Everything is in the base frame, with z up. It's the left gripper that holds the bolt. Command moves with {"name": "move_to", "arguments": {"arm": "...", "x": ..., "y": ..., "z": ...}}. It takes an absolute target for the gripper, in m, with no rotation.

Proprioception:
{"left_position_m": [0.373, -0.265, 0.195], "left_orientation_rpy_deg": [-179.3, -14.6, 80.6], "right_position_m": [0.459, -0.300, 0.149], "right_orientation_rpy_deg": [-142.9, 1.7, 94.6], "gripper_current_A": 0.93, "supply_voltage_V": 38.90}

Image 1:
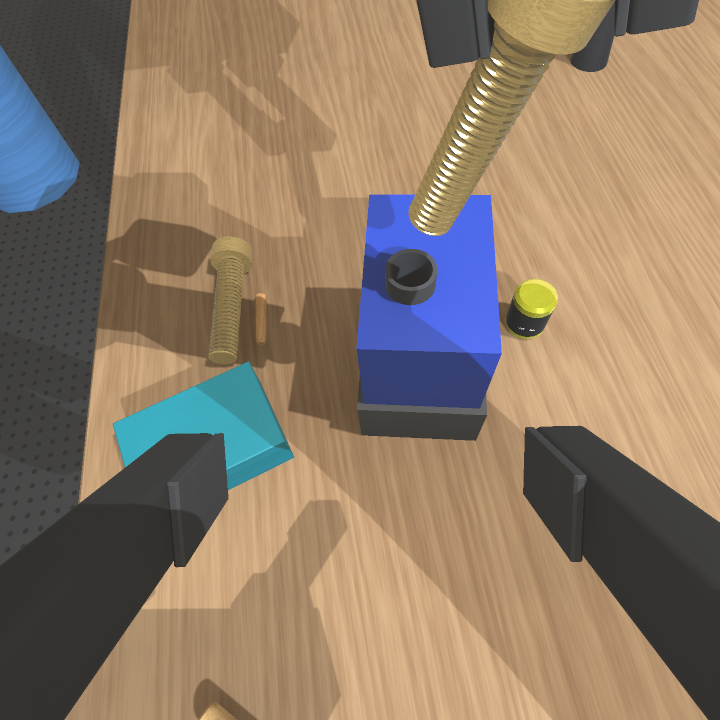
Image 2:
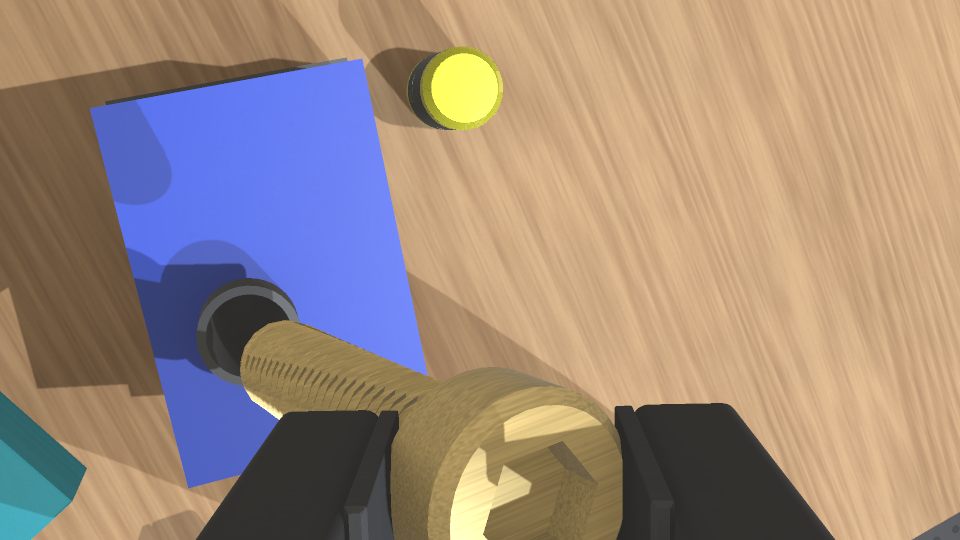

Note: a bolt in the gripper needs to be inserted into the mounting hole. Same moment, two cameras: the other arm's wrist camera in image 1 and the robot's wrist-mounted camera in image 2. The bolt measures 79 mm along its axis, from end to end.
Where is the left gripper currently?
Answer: [0.373, -0.265, 0.195]
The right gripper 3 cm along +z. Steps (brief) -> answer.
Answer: Now at [0.459, -0.300, 0.149]
Move by [0.000, 0.000, 0.030]
x: 0.459 + 0.000 = 0.459
y: -0.300 + 0.000 = -0.300
z: 0.149 + 0.030 = 0.179
Answer: {"name": "move_to", "arguments": {"arm": "right", "x": 0.459, "y": -0.300, "z": 0.179}}
